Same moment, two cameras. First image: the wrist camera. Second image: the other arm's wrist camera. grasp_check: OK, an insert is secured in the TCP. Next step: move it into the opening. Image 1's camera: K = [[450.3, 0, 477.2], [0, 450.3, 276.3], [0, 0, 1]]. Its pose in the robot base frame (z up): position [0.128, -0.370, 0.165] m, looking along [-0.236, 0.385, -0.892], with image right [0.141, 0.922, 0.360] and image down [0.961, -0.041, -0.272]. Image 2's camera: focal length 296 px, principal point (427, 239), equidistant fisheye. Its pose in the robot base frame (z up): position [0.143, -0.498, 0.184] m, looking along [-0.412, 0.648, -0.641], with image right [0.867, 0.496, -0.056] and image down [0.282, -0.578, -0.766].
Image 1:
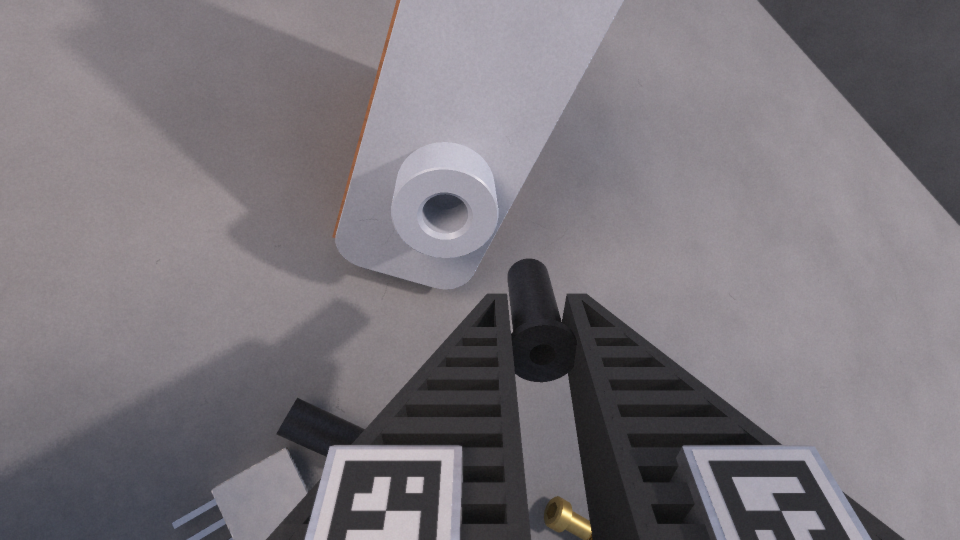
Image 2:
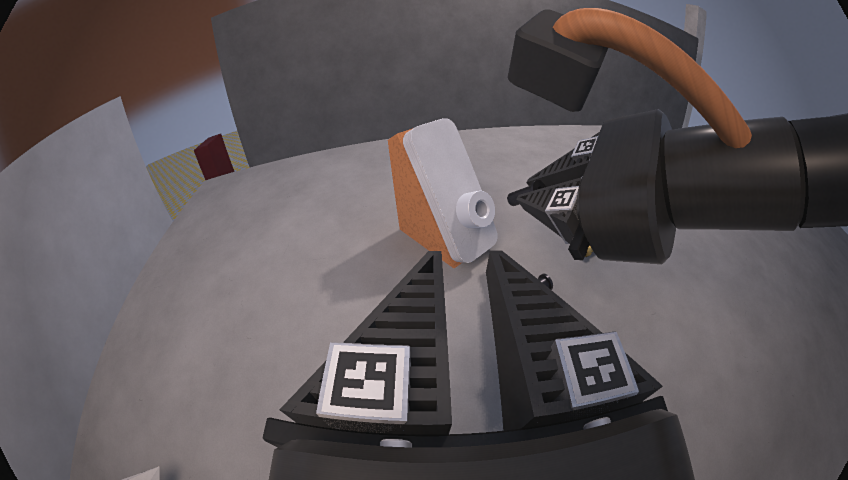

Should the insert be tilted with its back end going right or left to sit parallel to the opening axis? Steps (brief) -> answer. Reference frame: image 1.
Leading end at (527, 276)
20 mm back along its center line: (536, 324)
If it were straight, that would be at (539, 338)
The difference has a component of 2.7 px left
At about 4.82 px/mm, that's 2.7 / 4.82 = 0.6 mm
Its back end leans asin(0.6 / 20) = 2° that way, so its leading end points right
Answer: right
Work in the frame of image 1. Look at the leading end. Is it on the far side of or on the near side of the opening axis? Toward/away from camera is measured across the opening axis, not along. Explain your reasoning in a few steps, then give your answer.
Image 1: leading end at (527, 276), opening at (445, 217)
Image 2: leading end at (512, 199), opening at (482, 208)
Let g be the gap along the axis, d the offset away from image 1's camera, and s the offset to the right in image 1
s ≈ 18.6 mm
In image 1 it looks 13.8 mm out along the axis: 0.54 g + 0.83 d - 0.13 s = 13.8
In image 2 it looks -4.2 mm across the axis (down is positive): 0.69 d - 0.72 s = -4.2
Solving: g = 9.6 mm, d = 13.3 mm
Answer: far side
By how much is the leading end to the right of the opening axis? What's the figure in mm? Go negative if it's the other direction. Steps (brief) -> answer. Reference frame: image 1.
Leading end at (527, 276), opening at (445, 217)
Gap along the axis ≈ 9.2 mm
Pushed straight in, it lands at (523, 253)
Its miss has a component of 74.3 px right
Scale that way ≈ 3.99 px/mm
Offset = 74.3 / 3.99 = 18.6 mm
Answer: 18.6
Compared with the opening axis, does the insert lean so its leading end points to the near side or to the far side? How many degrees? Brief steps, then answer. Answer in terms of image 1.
Leading end at (527, 276)
20 mm back along its center line: (536, 324)
If it were straight, that would be at (539, 338)
The difference has a component of 12.8 px to the near side
At about 3.24 px/mm, that's 12.8 / 3.24 = 4.0 mm
Its back end leans asin(4.0 / 20) = 12° that way, so its leading end points to the far side
Answer: far side, 12 degrees
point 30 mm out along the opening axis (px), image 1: (443, 303)
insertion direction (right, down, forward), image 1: [-0.04, -0.65, 0.76]
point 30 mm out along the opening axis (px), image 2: (515, 204)
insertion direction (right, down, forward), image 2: [-0.53, 0.01, 0.85]
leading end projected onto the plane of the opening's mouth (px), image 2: (503, 200)
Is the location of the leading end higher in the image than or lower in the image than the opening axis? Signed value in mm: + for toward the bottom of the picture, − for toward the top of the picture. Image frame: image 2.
-3.9
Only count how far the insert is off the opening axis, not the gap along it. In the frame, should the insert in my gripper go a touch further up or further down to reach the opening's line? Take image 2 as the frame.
down
